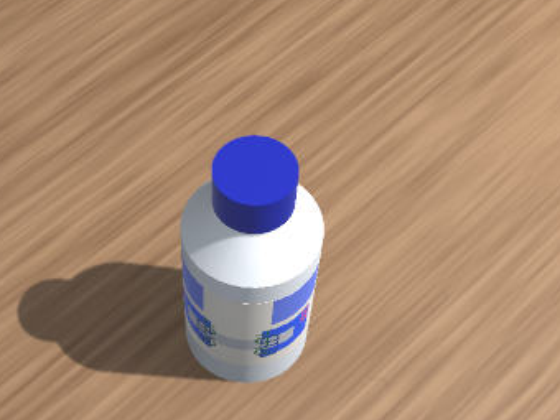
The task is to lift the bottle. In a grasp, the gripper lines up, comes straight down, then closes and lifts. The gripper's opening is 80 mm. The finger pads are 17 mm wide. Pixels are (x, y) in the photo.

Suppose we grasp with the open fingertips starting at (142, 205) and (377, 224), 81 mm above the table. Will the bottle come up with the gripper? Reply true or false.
true
